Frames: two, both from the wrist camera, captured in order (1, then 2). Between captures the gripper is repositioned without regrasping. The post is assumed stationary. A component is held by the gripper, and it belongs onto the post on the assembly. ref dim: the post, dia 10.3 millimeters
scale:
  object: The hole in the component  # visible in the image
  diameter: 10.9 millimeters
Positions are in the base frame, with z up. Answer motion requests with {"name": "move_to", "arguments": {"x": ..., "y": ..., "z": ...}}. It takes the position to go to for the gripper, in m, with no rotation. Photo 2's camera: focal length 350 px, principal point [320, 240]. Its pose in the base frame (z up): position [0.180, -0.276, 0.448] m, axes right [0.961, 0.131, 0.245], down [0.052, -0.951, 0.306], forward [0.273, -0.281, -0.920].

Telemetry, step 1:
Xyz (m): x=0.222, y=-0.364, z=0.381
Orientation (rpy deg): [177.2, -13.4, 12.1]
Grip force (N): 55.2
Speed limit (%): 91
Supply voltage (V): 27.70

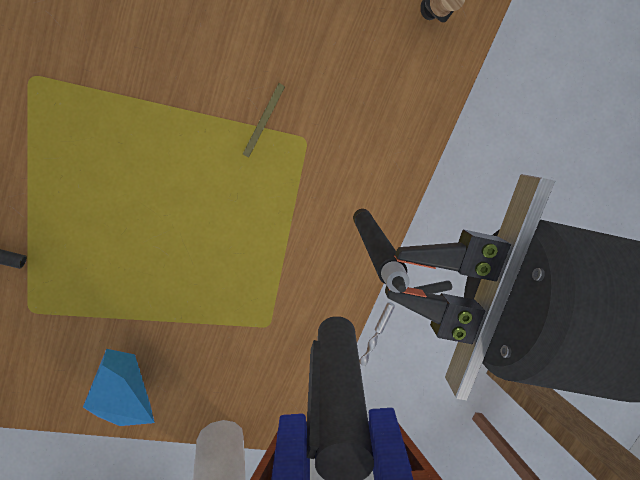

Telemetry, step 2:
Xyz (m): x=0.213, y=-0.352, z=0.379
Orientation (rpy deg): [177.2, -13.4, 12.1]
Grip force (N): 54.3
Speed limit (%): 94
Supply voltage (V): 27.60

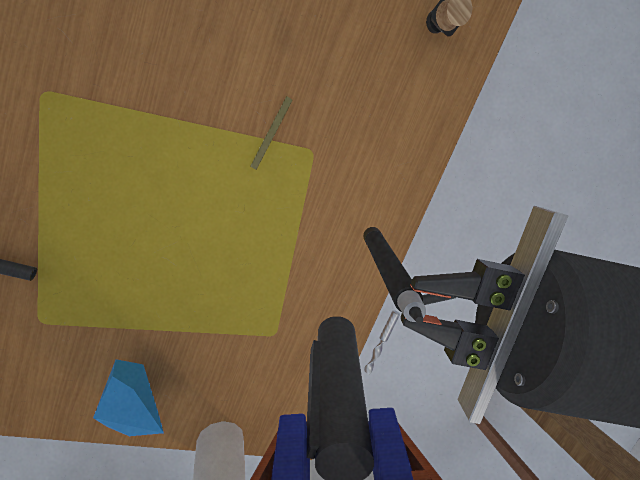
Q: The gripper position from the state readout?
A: x=0.213, y=-0.352, z=0.379
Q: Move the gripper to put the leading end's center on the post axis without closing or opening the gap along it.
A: {"name": "move_to", "arguments": {"x": 0.244, "y": -0.344, "z": 0.387}}
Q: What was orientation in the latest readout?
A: [177.2, -13.4, 12.1]
